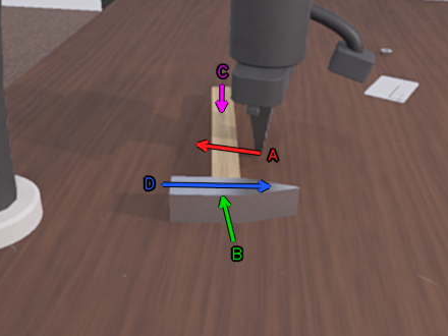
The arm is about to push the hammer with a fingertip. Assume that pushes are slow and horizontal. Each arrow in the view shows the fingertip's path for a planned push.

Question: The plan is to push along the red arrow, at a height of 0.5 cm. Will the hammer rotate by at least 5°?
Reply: Yes
